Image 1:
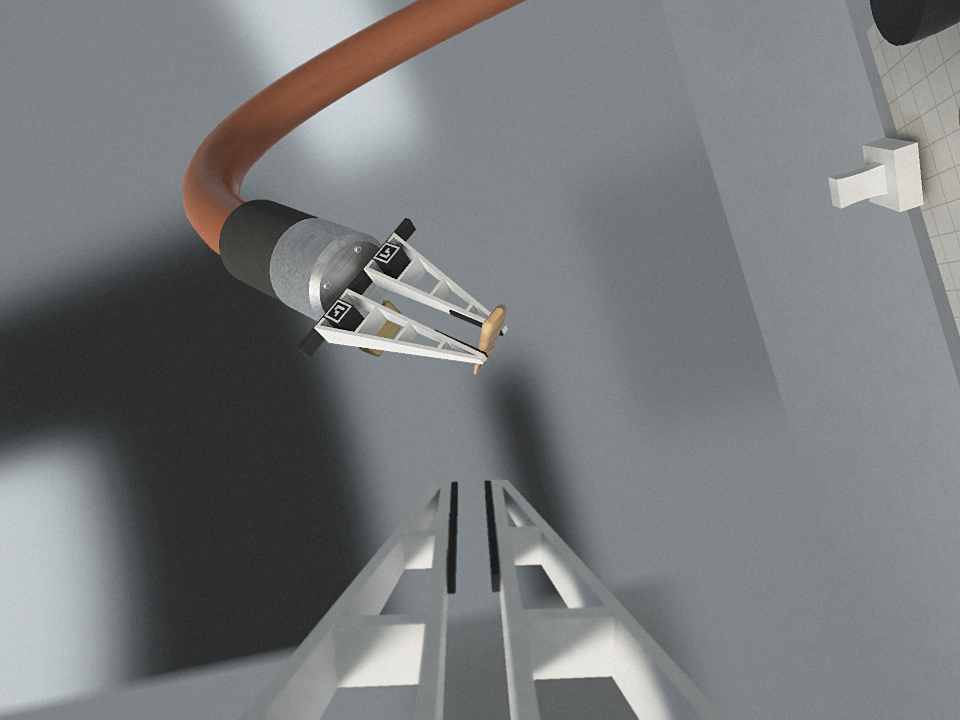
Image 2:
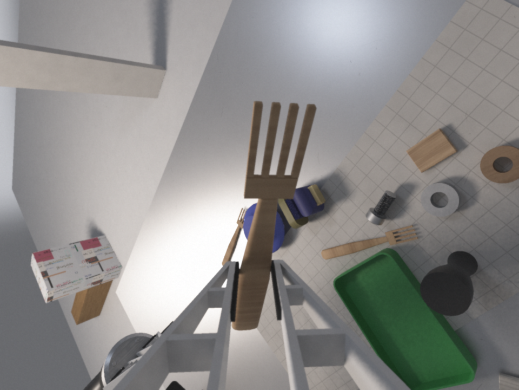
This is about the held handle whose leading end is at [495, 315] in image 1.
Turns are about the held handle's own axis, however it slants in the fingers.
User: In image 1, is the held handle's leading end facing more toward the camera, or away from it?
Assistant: toward
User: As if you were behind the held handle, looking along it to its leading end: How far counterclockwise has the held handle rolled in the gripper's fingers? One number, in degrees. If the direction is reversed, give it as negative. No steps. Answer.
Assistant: 5
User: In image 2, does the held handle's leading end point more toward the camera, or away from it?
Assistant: away
